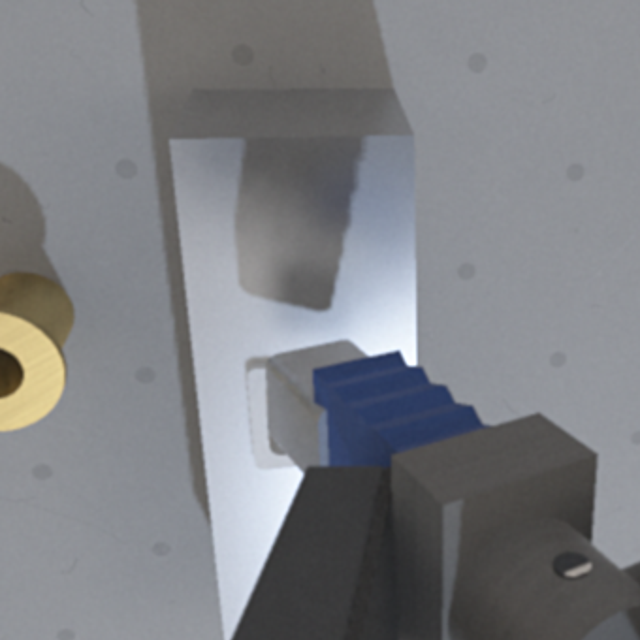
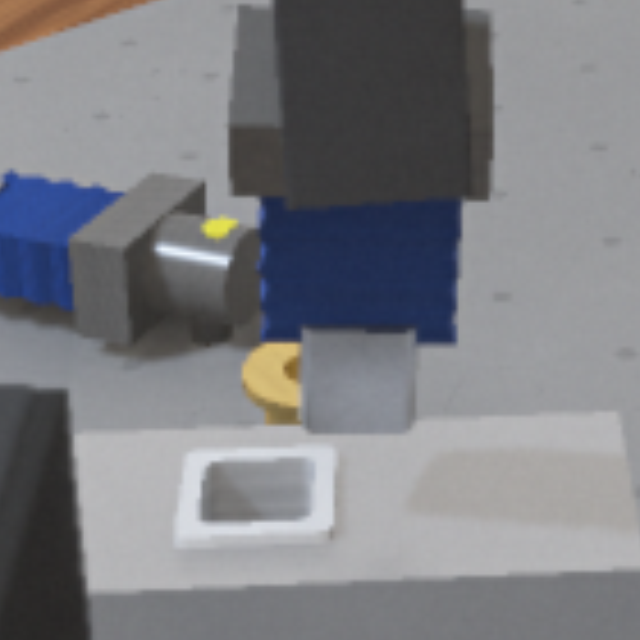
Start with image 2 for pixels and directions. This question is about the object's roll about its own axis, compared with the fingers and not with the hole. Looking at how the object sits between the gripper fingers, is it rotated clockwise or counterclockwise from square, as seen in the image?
Clockwise
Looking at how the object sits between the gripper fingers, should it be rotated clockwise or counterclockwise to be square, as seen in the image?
Counterclockwise
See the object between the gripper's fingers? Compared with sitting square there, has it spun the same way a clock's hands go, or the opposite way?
It has spun the same way as a clock's hands, by 2°.
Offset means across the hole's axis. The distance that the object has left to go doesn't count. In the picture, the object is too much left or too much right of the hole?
Too much right
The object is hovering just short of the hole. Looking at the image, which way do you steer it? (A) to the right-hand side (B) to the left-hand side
B
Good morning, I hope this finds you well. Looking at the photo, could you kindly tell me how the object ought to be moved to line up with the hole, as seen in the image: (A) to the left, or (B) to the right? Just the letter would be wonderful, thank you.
A
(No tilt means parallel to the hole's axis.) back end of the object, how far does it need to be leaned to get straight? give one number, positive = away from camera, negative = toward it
+22°
